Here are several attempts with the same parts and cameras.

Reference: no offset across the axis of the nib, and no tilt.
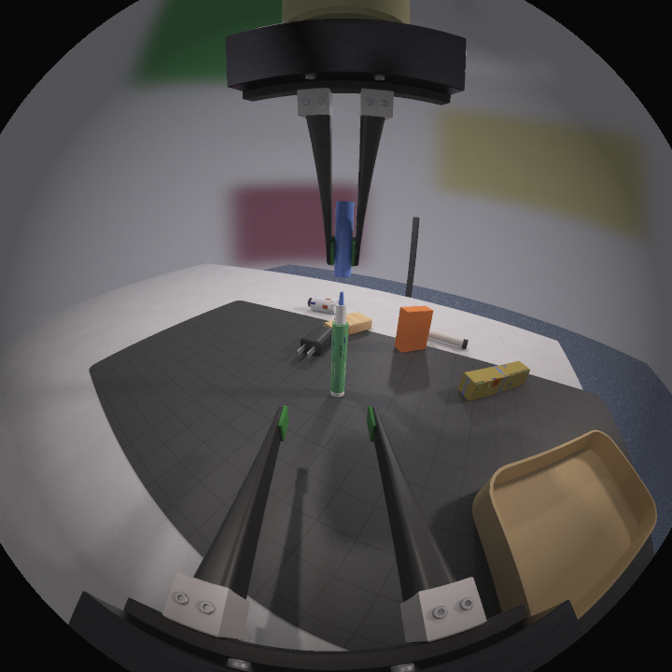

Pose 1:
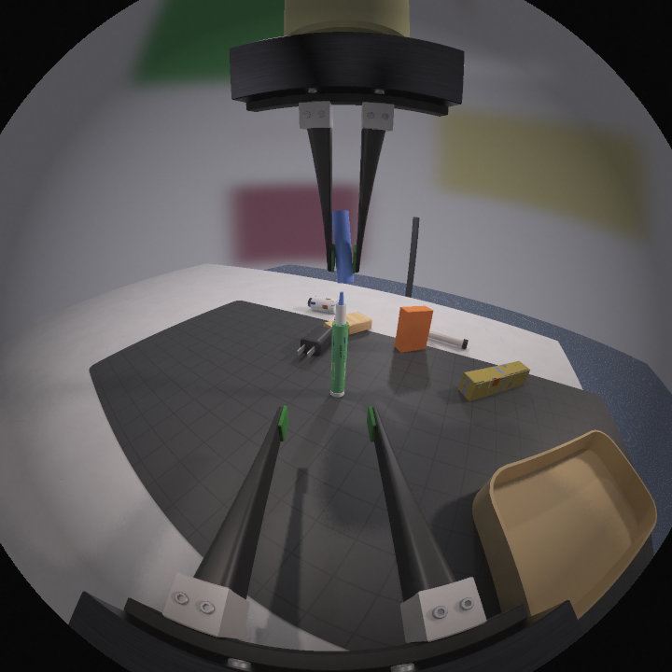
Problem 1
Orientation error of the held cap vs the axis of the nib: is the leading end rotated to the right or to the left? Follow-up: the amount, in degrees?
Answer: 7° right
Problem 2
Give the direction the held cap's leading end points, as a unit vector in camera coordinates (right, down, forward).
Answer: [0.08, 0.94, 0.33]

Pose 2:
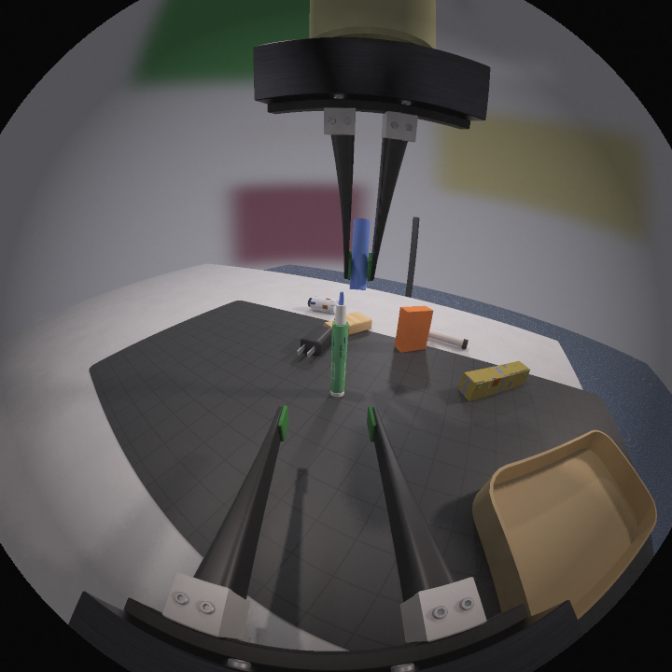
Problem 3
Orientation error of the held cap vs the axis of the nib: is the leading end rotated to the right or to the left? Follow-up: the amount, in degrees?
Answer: 1° left
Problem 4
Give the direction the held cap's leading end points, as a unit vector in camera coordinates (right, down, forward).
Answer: [-0.07, 0.98, 0.21]

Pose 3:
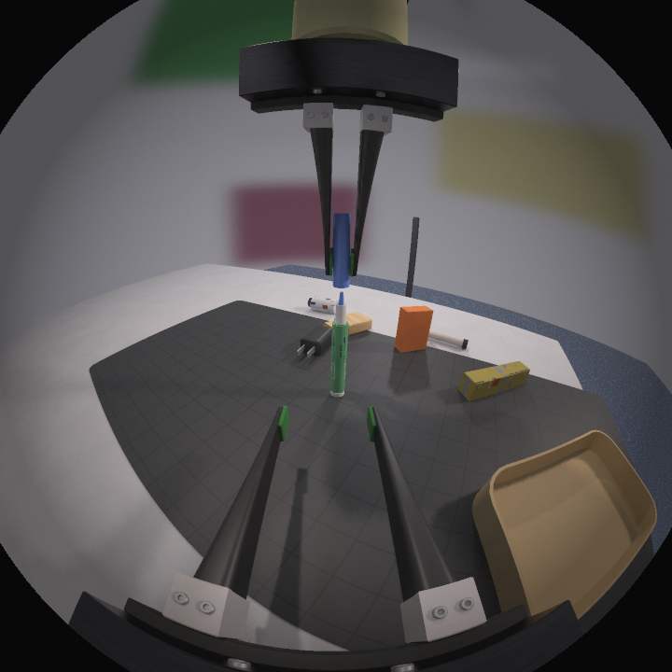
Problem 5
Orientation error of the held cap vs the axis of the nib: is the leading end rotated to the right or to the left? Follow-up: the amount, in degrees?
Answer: 2° right
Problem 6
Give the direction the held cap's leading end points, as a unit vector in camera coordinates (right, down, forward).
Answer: [0.00, 0.88, 0.47]

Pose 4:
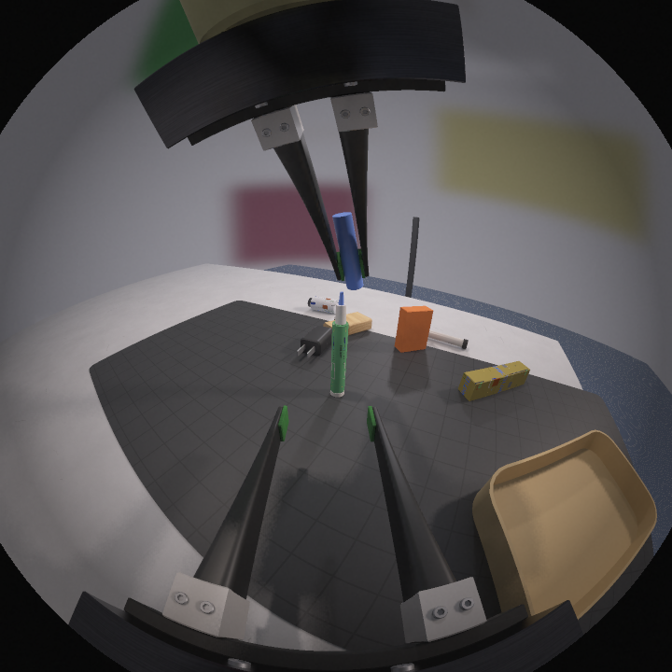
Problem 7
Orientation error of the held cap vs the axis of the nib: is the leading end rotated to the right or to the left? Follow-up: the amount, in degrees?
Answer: 12° right
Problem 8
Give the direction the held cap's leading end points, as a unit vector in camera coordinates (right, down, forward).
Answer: [0.20, 0.74, 0.64]

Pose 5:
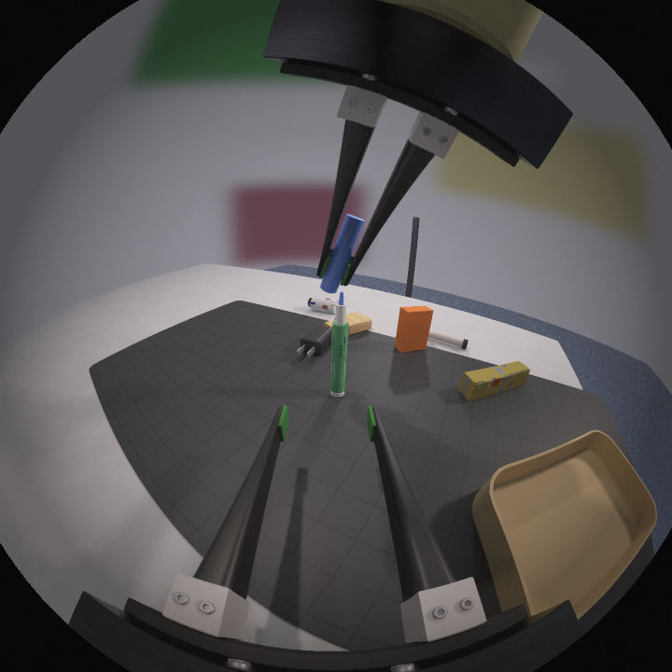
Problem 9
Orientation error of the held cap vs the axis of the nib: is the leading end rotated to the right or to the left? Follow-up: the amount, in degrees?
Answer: 18° left
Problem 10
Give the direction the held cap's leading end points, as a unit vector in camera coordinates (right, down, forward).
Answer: [-0.32, 0.76, 0.57]
